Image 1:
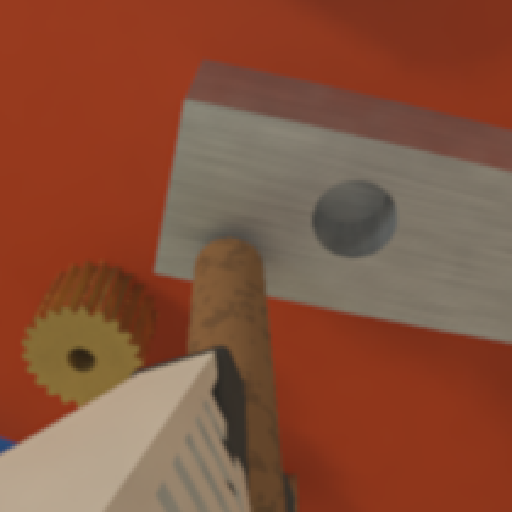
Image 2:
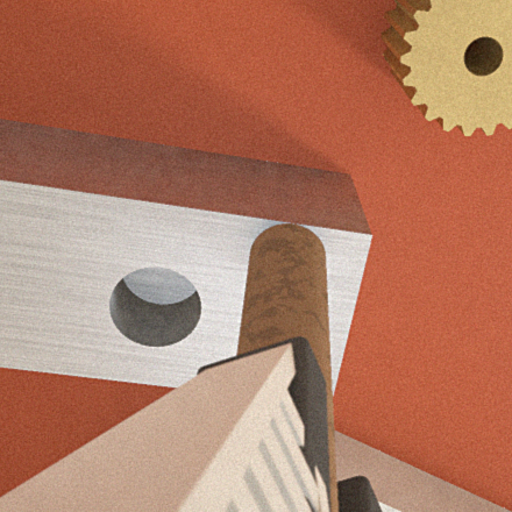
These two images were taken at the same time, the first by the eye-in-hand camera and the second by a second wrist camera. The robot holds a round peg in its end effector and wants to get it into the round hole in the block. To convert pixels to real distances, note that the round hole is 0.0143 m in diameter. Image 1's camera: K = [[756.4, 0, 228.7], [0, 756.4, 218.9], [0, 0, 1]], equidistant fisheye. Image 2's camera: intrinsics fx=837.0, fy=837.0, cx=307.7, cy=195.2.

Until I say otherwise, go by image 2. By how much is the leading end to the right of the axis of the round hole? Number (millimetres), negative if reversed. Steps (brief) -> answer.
Leading end at [287, 257], round hole at [155, 307]
Gap along the axis ≈ 2.1 mm
Pushed straight in, it lands at [287, 251]
Its miss has a component of 129.0 px right
Scale that way ≈ 6.46 px/mm
Offset = 129.0 / 6.46 = 20.0 mm
Answer: 20.0
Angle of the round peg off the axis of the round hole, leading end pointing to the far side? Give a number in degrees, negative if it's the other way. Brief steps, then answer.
Leading end at [287, 257]
20 mm back along its center line: [284, 330]
If it were straight, that would be at [296, 325]
The difference has a component of 4.9 px to the far side
At about 6.69 px/mm, that's 4.9 / 6.69 = 0.7 mm
Its back end leans asin(0.7 / 20) = 2° that way, so its leading end points to the near side
Answer: -2
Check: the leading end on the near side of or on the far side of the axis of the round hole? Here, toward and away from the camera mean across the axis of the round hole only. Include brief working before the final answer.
Image 2: leading end at [287, 257], round hole at [155, 307]
Image 1: leading end at [229, 269], round hole at [355, 220]
Let g be the gap along the axis, d the offset away from image 2's camera, and s the offset to the right in image 2
s ≈ 20.0 mm
In image 2 it looks -10.5 mm out along the axis: 0.5 g + 0.86 d - 0.13 s = -10.5
In image 1 it looks 4.4 mm out along the axis: 0.44 g - 0.86 d - 0.27 s = 4.4
Solving: g = 2.0 mm, d = -10.4 mm
Answer: Near side
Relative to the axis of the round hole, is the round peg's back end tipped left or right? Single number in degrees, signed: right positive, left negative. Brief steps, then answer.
Leading end at [287, 257]
20 mm back along its center line: [284, 330]
If it were straight, that would be at [296, 325]
The difference has a component of 11.1 px left
At about 7.65 px/mm, that's 11.1 / 7.65 = 1.5 mm
Its back end leans asin(1.5 / 20) = 4° that way, so its leading end points right
Answer: -4
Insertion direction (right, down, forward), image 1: [0.07, -0.43, 0.90]
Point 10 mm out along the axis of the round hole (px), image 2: [149, 341]
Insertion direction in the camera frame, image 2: [-0.08, -0.37, 0.92]
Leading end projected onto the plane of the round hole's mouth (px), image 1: [230, 263]
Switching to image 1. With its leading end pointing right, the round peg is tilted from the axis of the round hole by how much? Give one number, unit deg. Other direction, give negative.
-4
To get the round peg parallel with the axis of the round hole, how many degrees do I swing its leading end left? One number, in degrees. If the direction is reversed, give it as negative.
-4
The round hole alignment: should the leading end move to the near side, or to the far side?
Near side
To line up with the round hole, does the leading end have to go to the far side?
No
